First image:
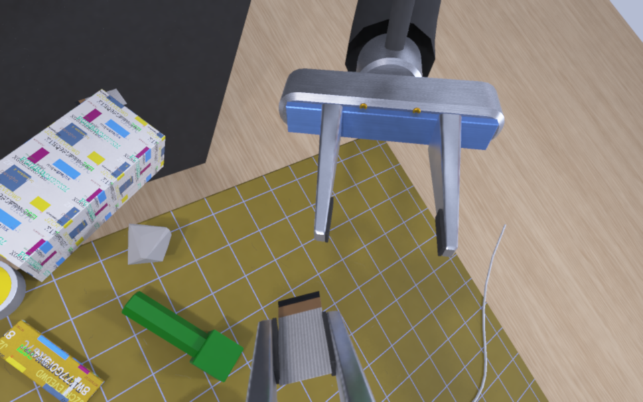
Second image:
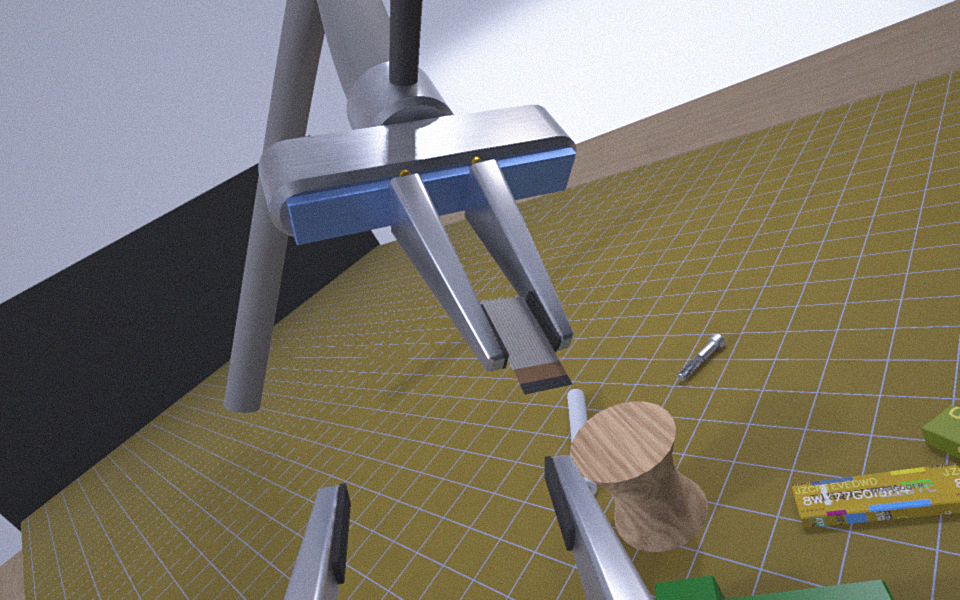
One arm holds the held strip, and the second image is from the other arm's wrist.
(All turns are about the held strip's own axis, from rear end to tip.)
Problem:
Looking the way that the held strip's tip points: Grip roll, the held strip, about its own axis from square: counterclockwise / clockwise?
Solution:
counterclockwise
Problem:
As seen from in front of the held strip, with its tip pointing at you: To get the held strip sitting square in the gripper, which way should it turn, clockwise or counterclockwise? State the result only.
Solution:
counterclockwise
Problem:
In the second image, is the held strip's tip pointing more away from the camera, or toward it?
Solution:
toward
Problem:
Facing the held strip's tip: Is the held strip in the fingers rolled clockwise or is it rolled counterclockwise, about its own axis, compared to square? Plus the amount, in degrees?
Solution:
11° clockwise
